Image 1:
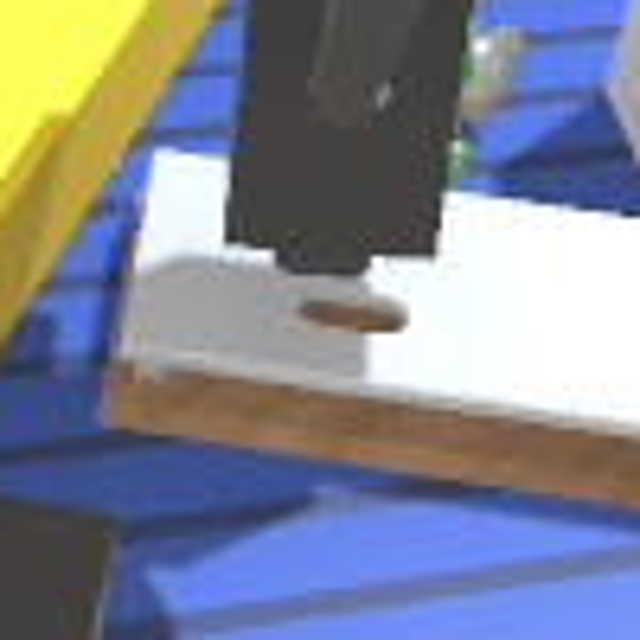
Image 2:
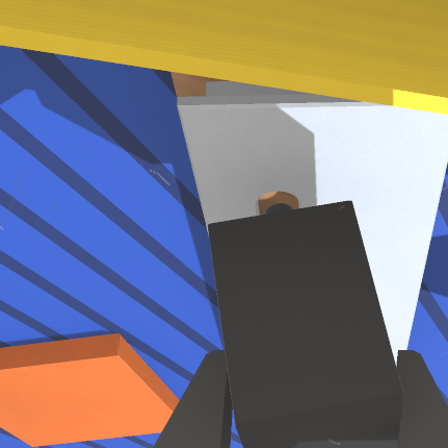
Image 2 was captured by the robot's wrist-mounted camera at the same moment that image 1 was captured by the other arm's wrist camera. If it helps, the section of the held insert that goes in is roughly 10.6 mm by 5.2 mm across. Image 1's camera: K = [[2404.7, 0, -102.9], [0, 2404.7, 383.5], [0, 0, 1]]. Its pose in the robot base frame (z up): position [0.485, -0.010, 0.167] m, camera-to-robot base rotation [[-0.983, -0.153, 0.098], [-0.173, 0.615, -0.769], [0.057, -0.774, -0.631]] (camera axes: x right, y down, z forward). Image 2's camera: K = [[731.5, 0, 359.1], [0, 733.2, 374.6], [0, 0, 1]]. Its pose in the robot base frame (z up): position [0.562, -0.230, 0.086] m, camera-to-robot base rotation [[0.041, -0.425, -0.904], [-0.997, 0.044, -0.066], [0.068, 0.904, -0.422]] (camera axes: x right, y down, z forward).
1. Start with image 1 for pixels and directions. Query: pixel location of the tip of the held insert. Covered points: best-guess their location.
(320, 265)

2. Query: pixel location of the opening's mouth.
(351, 309)

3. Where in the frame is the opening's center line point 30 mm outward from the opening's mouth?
(404, 74)

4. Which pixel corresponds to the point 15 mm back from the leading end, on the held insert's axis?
(335, 138)

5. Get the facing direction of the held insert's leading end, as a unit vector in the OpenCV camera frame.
[-0.01, 0.86, 0.51]

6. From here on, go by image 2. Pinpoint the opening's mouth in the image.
(279, 216)

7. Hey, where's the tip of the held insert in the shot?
(280, 225)

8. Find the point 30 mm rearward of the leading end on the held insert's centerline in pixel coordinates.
(314, 391)

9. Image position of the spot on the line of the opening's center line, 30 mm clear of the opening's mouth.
(283, 381)

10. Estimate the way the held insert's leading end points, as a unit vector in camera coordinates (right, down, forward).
[-0.20, -0.86, 0.47]

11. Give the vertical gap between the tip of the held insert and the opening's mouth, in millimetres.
4.9 mm

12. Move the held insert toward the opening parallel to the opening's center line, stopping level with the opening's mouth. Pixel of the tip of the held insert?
(280, 200)

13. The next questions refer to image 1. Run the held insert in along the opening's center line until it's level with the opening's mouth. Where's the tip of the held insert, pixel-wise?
(313, 301)

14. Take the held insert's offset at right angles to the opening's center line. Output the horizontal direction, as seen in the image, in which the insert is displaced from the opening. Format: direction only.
left

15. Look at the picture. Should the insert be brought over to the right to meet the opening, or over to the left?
right

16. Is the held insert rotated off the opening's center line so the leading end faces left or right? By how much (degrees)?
right, 5°

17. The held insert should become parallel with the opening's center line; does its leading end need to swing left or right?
left

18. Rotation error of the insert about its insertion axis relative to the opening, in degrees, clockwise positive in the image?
-2

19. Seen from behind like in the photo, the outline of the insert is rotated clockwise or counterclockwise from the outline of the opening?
counterclockwise

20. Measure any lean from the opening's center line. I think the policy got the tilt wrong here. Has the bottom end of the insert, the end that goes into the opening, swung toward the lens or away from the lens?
toward

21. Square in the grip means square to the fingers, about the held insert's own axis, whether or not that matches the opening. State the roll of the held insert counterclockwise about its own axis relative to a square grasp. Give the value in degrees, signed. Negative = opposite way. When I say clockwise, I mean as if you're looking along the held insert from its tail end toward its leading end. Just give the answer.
1

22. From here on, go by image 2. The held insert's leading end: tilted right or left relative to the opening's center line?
left

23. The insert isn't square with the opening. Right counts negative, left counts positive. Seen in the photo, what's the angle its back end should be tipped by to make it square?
8°

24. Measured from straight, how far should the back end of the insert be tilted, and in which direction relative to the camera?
4°, away from the camera

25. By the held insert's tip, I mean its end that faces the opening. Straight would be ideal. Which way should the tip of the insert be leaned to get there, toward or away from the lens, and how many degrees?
Toward the lens, 4°
